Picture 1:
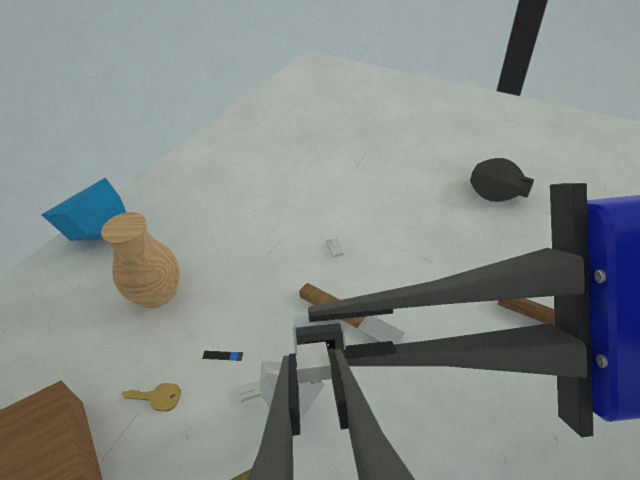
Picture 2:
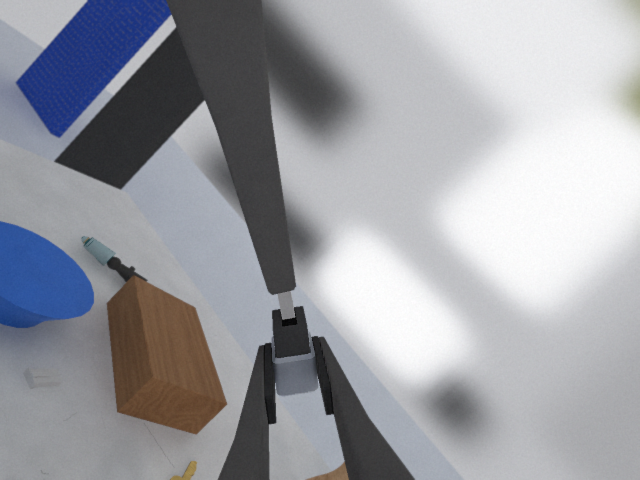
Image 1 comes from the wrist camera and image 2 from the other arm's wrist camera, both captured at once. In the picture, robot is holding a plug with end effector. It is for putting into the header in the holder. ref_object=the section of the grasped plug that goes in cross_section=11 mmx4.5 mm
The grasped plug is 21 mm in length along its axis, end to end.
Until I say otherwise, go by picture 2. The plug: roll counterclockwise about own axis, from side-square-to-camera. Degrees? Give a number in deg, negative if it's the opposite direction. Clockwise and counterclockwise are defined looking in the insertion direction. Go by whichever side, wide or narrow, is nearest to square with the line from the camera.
-2
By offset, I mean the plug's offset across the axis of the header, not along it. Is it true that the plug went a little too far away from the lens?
Yes
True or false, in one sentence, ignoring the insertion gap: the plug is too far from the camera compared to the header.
True, it is too far from the camera.
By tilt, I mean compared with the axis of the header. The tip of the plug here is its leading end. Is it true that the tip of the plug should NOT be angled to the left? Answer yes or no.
no
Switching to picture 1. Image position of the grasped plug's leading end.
(311,348)
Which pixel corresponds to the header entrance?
(320,347)
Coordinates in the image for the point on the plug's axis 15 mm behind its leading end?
(314,365)
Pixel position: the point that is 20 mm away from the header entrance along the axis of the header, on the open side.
(324,367)
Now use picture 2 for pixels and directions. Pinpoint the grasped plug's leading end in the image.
(288,312)
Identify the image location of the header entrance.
(288,318)
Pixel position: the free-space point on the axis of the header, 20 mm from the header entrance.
(282,263)
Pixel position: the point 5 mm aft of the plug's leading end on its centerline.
(285,299)
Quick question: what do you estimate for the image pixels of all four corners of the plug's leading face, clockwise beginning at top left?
(281,307), (293,304), (295,317), (282,320)
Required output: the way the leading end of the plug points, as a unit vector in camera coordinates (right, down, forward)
[0.15, 0.95, 0.29]
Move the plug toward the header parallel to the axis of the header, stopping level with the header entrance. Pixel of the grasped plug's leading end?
(288,313)
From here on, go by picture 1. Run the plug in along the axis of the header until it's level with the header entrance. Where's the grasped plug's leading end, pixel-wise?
(311,348)
